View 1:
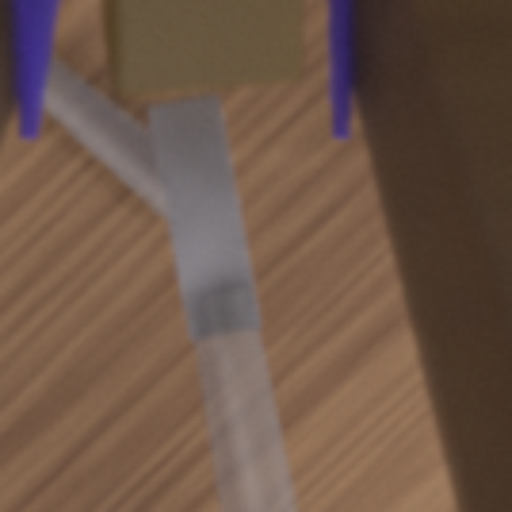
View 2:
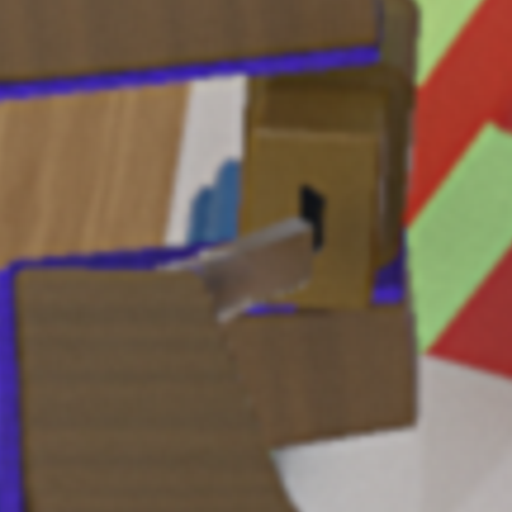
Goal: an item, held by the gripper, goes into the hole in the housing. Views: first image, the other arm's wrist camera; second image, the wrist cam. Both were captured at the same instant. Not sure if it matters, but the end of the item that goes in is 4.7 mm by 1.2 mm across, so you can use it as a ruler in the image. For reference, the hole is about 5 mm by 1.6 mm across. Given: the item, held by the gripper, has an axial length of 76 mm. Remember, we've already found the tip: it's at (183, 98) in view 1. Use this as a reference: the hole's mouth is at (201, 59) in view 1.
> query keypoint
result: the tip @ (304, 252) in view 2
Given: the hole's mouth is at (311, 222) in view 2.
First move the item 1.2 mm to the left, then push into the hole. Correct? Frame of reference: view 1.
Not yet. That move goes the wrong way. Tilt the item's back end 9 degrees to the left and 17 degrees away from the viewer, pivoting on its tip. Twist it 6 degrees clockwise, as seen from its back end. Shift the item 1.2 mm to the right. Then slide it straight in.
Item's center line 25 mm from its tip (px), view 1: (250, 468)
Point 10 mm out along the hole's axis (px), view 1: (203, 193)
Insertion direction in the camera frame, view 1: [0.00, -0.93, -0.37]
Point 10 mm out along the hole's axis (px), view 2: (301, 268)
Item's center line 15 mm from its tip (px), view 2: (216, 287)
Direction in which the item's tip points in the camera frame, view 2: [0.44, -0.16, 0.89]
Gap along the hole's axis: 2.6 mm
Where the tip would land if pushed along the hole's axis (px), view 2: (307, 240)
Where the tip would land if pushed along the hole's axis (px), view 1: (182, 62)
